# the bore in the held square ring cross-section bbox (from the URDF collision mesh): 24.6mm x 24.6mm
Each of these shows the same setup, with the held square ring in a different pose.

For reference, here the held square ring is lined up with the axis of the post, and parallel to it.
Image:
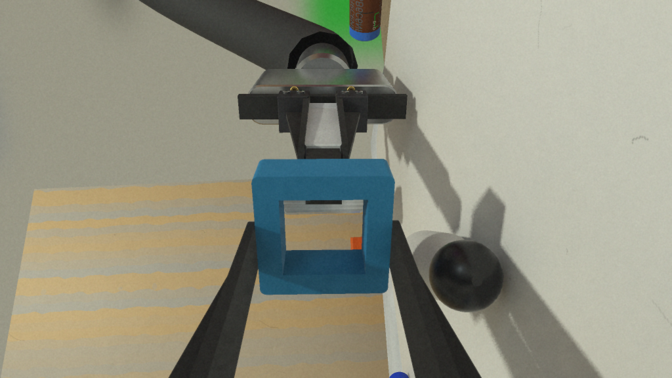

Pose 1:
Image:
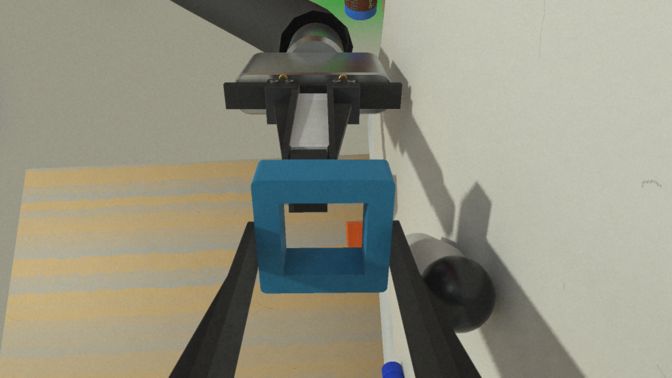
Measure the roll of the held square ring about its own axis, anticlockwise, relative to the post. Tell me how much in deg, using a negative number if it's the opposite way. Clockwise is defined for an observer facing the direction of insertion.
0.0
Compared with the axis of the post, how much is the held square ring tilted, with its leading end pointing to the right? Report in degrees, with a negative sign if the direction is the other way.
0.3
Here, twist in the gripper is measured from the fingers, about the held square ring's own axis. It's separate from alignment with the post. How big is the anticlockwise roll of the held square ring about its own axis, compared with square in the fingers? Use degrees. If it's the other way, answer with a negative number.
0.0
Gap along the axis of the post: 11.1 mm

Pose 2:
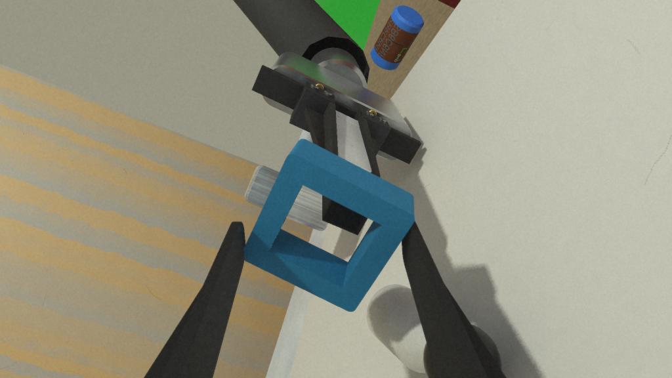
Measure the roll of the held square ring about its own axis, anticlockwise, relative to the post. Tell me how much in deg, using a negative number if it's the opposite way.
0.2
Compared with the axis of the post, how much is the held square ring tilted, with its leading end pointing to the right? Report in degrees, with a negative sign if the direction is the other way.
9.7
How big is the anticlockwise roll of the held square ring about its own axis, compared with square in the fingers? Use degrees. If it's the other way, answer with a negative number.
-25.8
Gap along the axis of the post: 4.4 mm
